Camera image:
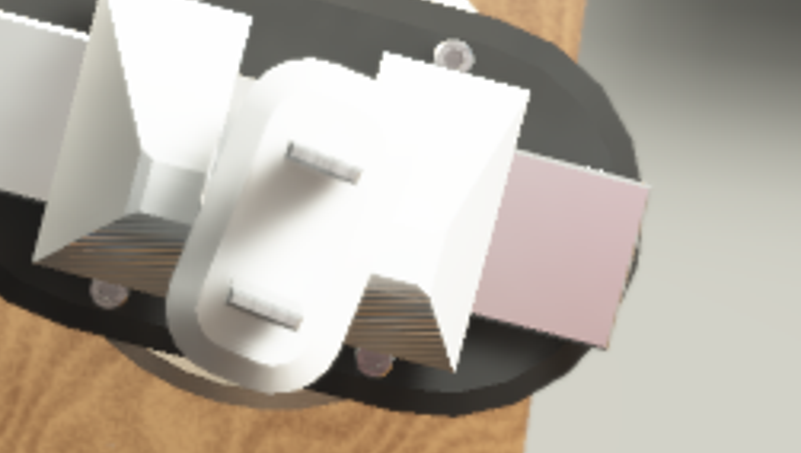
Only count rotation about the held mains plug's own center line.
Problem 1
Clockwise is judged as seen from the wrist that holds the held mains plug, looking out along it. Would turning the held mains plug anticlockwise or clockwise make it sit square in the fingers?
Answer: clockwise
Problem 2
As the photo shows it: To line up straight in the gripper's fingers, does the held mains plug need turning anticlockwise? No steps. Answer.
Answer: yes
